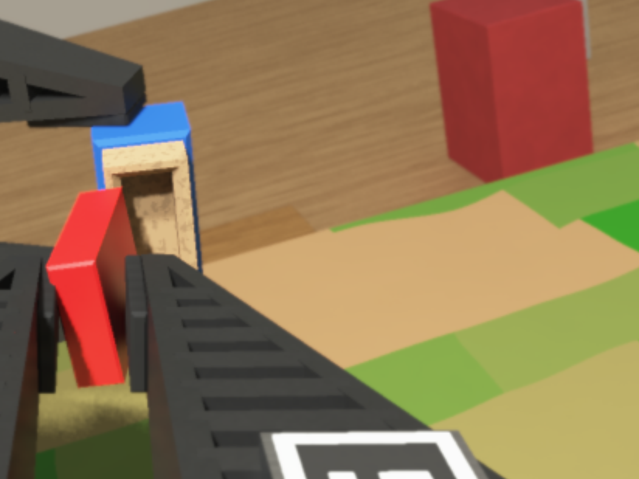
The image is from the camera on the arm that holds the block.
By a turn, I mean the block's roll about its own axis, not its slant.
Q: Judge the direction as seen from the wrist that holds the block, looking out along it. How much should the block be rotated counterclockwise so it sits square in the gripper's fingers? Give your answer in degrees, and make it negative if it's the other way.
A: -12
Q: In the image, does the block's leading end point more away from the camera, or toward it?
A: away
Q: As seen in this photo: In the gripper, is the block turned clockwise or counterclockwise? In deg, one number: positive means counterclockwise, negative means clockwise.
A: 12
